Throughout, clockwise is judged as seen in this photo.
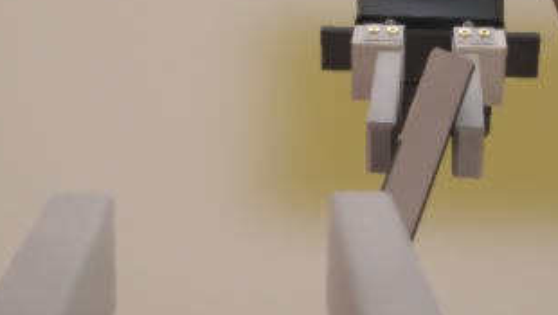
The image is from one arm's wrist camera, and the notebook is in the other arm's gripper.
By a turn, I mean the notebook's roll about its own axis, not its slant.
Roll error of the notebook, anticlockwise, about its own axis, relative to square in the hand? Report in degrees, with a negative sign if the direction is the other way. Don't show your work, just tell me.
-17.9

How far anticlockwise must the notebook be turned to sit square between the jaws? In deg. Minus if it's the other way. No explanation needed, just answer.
+17.9
